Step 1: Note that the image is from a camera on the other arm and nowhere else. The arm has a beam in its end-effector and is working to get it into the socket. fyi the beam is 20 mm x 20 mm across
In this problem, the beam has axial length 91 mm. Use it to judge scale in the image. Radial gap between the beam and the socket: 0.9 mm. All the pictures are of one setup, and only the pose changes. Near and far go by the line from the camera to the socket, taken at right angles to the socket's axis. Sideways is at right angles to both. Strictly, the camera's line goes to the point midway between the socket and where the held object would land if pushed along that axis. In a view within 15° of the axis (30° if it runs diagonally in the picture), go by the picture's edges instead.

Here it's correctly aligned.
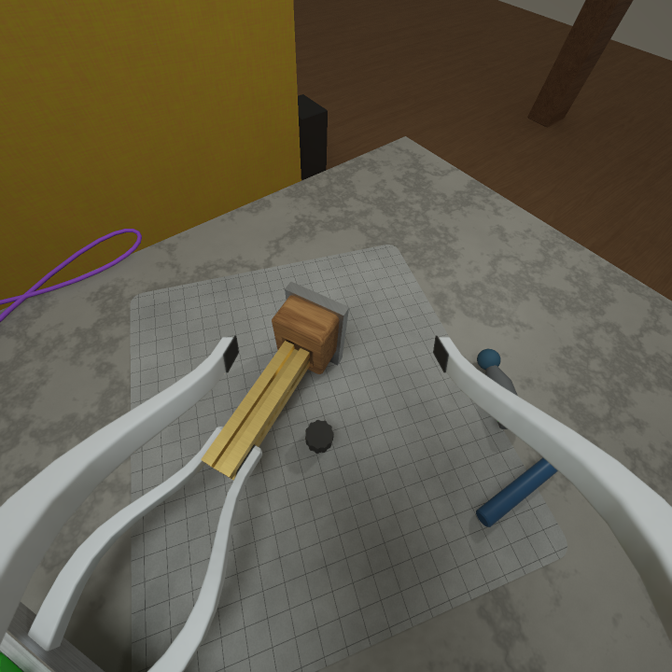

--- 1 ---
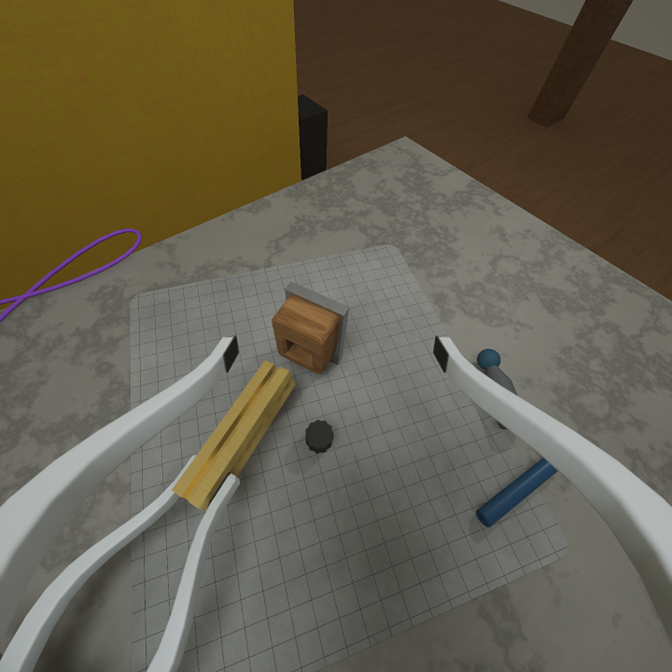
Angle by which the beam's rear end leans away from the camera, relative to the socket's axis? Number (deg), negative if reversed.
0.0
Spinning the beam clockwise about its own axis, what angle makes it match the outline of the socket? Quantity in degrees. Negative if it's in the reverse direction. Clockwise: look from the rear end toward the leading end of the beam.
9.4
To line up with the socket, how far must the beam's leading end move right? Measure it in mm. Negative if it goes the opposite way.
2.5
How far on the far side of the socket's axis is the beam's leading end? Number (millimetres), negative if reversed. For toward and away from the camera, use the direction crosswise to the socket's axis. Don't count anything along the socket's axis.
-1.4
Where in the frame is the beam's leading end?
x=280, y=372

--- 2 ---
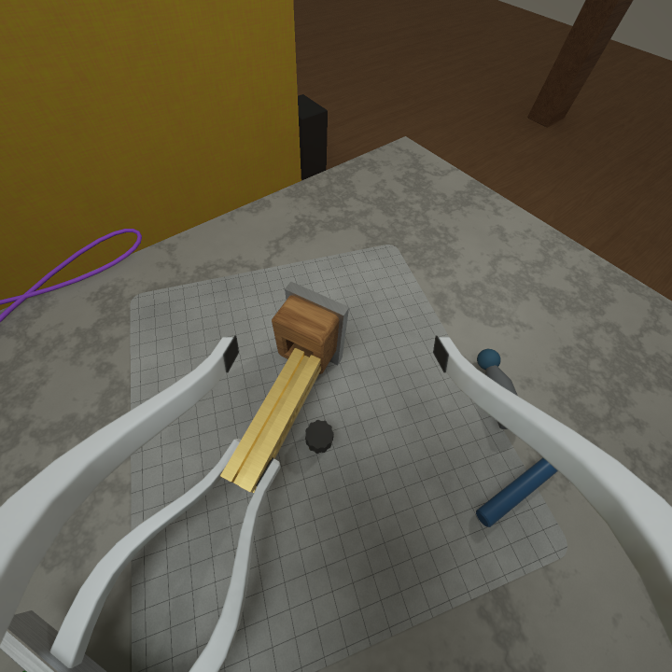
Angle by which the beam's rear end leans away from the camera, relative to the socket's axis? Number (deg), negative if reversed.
2.4
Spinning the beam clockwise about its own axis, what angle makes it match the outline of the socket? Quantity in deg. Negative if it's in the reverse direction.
-0.6
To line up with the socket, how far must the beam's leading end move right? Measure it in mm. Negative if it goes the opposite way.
-8.7
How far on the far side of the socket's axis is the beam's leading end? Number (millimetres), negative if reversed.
-3.5
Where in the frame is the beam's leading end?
x=308, y=359

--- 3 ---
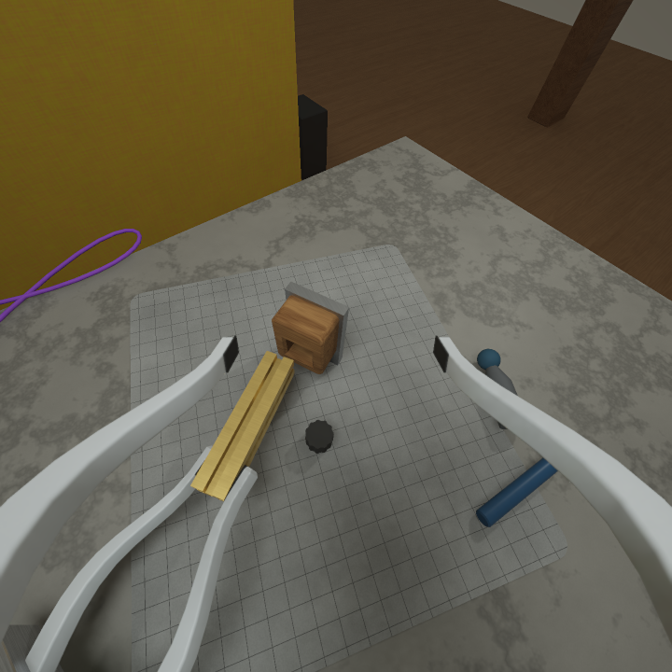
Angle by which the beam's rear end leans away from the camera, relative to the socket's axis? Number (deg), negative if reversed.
-4.4
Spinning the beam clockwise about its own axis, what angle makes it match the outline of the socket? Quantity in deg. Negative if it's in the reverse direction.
-1.2
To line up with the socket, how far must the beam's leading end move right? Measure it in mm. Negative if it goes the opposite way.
6.3
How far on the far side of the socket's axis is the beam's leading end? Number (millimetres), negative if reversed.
-0.4
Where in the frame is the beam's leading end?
x=281, y=362

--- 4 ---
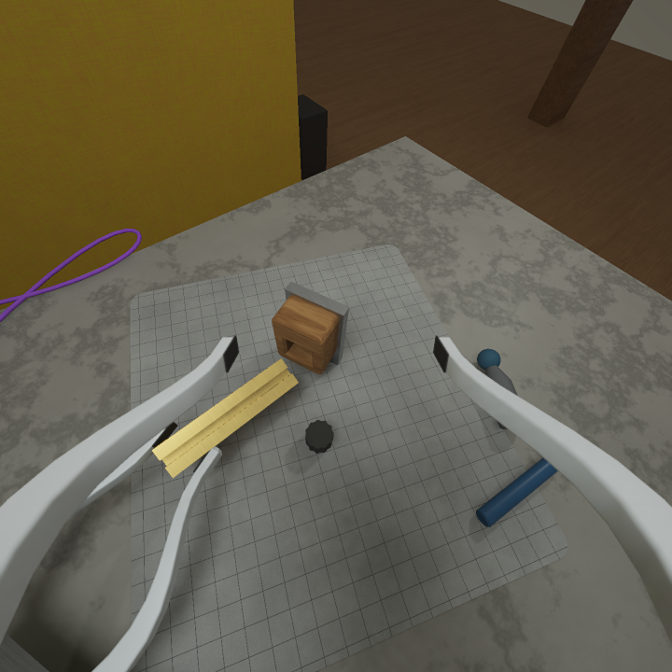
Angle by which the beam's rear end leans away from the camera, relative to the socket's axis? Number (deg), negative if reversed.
8.4
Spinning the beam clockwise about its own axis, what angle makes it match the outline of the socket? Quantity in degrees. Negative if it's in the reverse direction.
-26.0
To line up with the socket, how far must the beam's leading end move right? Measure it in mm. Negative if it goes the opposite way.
-1.0
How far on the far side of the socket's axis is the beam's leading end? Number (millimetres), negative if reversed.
-1.7
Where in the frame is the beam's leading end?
x=287, y=371

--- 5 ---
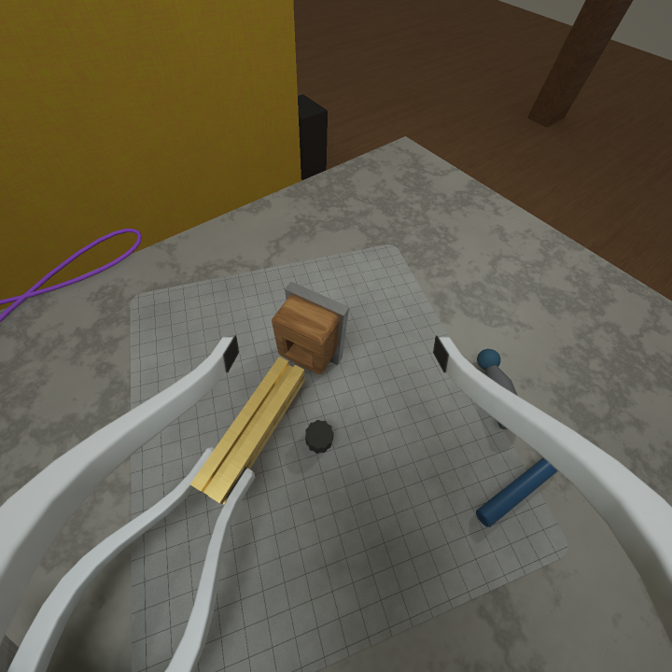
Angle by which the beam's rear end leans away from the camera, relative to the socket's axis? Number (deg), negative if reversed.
0.0
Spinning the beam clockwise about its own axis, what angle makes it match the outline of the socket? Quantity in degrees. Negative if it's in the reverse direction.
-1.6
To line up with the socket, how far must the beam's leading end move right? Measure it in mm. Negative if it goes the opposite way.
-2.9
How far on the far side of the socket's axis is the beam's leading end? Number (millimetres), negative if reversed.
-1.1
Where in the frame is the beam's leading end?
x=292, y=369
